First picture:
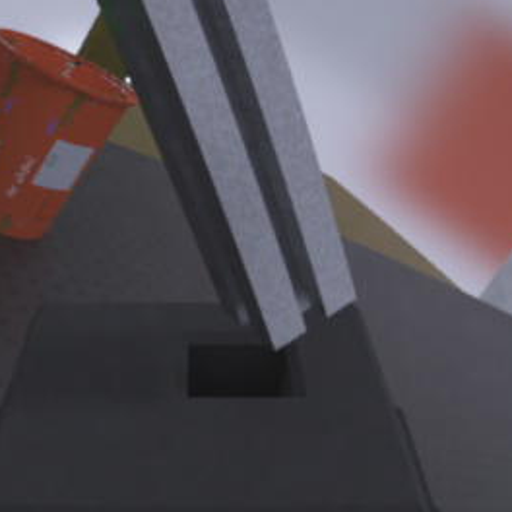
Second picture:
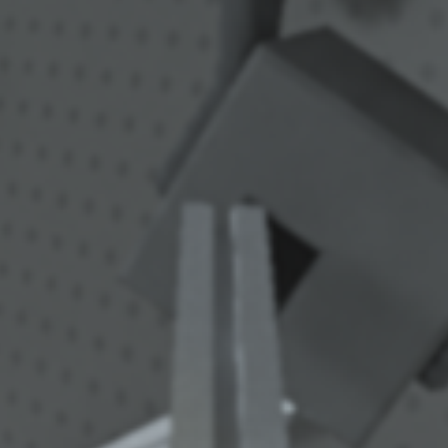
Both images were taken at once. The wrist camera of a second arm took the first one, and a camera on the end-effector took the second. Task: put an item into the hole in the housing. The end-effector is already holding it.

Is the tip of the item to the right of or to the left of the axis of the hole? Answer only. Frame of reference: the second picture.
Left
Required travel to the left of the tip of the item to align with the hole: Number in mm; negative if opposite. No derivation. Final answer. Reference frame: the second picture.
-3.0
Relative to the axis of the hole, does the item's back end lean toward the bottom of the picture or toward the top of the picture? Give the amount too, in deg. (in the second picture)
Down, 5 degrees
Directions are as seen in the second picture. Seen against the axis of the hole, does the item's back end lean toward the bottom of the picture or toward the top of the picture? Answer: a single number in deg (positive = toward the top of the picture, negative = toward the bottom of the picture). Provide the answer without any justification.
-5
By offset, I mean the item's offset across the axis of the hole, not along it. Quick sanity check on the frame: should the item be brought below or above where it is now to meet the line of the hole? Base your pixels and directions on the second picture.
Below
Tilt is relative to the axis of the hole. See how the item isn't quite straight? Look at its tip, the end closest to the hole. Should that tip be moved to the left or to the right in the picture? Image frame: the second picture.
Right
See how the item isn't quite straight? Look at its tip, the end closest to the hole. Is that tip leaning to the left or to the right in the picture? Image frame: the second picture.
Left
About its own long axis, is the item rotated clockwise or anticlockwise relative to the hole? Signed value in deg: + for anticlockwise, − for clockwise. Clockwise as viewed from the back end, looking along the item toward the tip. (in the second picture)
+28
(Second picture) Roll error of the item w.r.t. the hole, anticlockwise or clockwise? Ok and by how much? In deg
Anticlockwise, 28 degrees
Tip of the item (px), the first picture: (288, 305)
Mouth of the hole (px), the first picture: (238, 362)
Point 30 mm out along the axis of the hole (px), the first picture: (246, 85)
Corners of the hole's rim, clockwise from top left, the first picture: (187, 336), (285, 336), (295, 391), (186, 391)
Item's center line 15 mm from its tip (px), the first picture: (244, 176)
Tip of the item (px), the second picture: (221, 242)
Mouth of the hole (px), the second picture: (263, 262)
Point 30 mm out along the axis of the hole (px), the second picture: (183, 321)
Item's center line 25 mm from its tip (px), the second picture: (222, 314)
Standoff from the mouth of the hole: 8.2 mm
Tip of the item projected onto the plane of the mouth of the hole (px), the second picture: (242, 229)
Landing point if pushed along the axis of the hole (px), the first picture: (283, 372)
